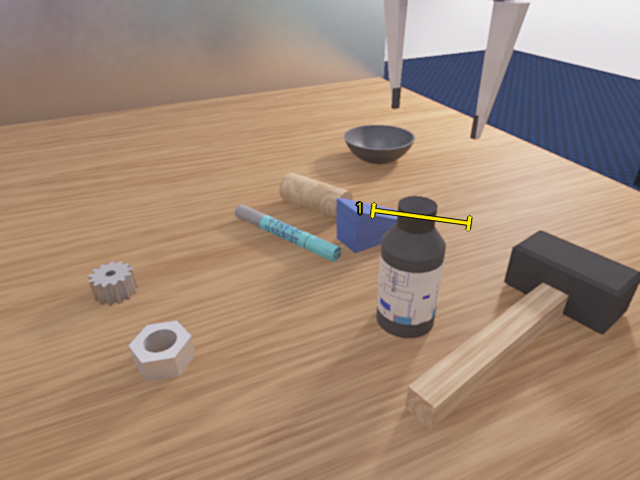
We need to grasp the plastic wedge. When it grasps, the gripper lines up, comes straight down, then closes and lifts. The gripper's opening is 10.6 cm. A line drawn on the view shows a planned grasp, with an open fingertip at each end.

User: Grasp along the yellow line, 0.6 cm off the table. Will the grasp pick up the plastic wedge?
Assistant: No.

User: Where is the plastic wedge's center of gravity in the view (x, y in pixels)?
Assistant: [372, 223]
